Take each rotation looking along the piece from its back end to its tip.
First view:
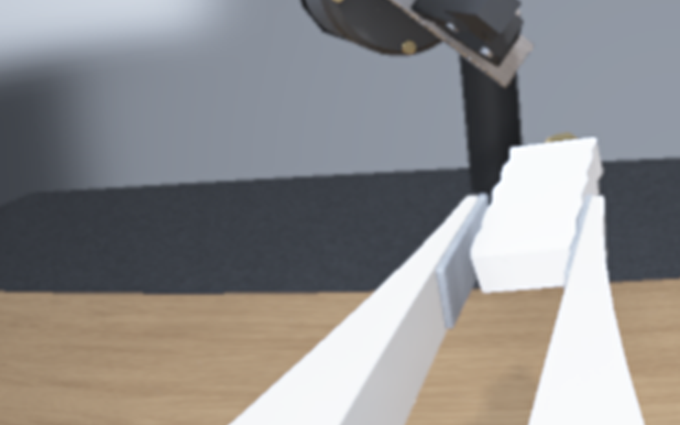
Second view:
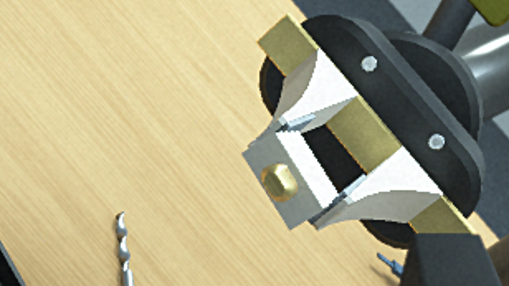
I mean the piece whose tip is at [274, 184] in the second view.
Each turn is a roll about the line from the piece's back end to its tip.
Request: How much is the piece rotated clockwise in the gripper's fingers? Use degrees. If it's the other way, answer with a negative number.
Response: -7

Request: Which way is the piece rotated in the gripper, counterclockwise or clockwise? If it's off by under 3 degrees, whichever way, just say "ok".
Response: counterclockwise
